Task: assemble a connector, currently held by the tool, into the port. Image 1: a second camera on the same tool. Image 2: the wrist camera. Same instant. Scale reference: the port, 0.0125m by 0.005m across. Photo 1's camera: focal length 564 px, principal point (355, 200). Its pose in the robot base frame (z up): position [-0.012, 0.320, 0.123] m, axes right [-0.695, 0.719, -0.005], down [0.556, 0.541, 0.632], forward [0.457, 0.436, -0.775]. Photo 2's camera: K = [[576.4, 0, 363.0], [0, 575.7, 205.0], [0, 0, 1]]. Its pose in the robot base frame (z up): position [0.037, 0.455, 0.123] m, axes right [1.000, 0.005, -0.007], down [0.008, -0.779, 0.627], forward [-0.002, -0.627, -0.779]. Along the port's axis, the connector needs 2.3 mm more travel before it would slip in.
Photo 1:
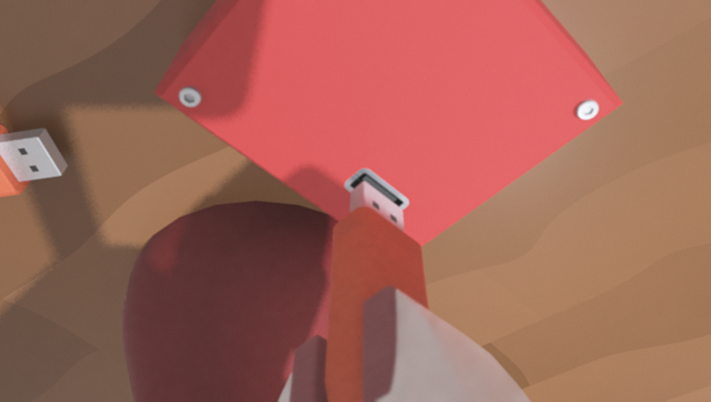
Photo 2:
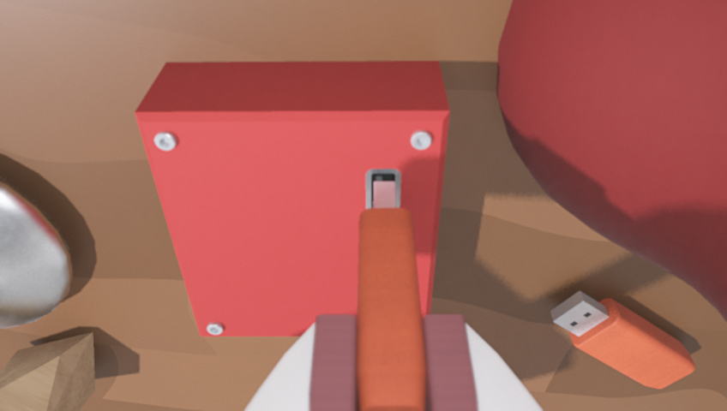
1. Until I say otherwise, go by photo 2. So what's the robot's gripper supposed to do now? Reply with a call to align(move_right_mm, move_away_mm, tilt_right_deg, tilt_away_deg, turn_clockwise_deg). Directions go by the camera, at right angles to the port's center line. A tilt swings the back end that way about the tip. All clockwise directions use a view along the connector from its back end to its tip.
align(-0.2, 0.0, 0, 0, 0)
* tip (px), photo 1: (376, 200)
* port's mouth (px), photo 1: (377, 193)
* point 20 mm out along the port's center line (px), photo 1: (379, 257)
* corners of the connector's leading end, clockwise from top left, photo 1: (349, 191), (364, 179), (403, 209), (388, 220)
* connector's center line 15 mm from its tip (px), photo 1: (378, 248)
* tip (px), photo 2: (384, 203)
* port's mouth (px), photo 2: (382, 196)
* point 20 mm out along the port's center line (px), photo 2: (385, 260)
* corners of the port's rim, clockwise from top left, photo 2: (371, 173), (395, 173), (393, 218), (371, 218)
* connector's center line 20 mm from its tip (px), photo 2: (386, 269)
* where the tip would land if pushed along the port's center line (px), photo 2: (383, 196)
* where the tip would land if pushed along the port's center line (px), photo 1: (376, 194)
